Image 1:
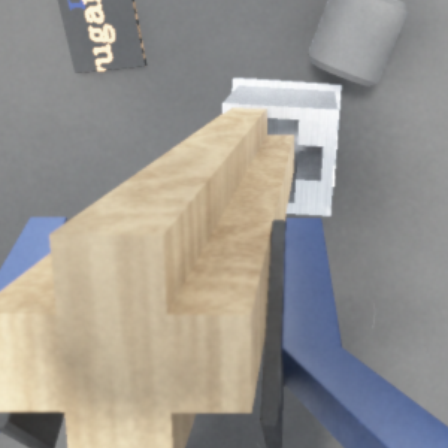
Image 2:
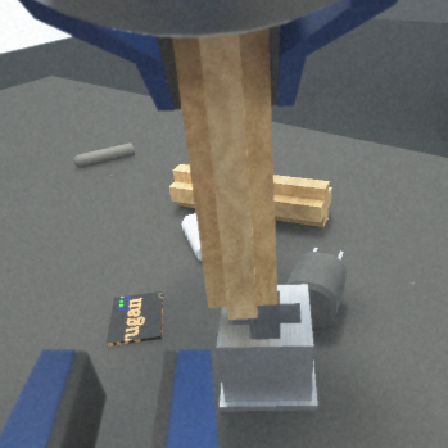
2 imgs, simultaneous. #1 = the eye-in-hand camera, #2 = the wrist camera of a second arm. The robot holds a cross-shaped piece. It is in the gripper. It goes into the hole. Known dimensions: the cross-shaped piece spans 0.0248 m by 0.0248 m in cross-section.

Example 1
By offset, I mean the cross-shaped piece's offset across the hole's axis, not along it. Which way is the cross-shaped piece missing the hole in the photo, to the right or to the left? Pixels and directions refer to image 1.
It's missing it to the left.
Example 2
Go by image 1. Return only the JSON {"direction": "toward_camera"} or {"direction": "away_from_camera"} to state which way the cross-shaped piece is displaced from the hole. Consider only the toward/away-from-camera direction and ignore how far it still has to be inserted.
{"direction": "toward_camera"}
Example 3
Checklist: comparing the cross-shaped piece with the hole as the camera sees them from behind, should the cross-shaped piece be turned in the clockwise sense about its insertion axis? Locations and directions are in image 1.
Yes
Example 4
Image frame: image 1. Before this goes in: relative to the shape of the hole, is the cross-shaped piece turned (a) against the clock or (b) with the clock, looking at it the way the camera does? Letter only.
a
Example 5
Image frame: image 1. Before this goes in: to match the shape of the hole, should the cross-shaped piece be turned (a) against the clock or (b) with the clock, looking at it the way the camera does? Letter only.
b
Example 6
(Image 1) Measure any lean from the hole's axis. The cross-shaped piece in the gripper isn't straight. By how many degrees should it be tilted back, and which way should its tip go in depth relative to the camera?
6°, tip toward the camera
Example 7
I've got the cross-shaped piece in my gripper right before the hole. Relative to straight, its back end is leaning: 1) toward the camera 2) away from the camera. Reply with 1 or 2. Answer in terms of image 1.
1
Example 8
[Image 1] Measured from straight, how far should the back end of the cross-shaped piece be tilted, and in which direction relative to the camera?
6°, away from the camera
